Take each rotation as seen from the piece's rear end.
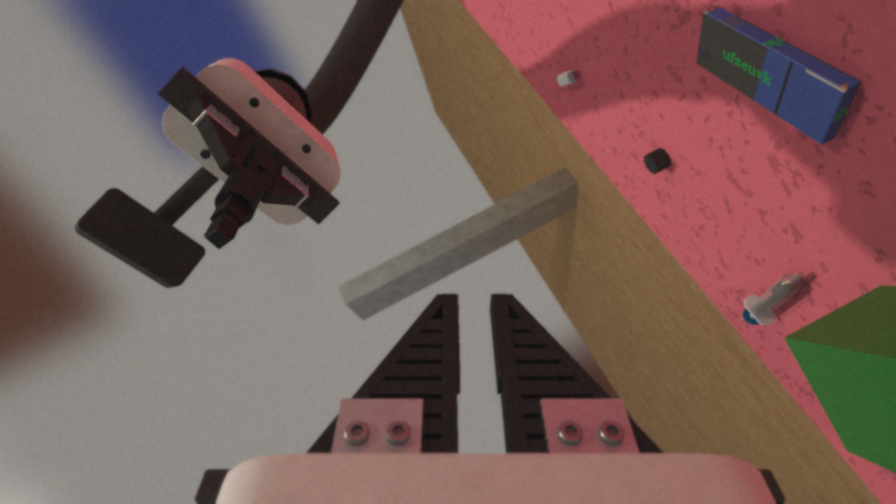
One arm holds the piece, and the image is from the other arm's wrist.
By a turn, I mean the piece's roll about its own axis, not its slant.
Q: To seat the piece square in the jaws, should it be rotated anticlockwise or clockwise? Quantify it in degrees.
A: 7 degrees clockwise
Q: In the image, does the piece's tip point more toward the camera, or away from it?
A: toward
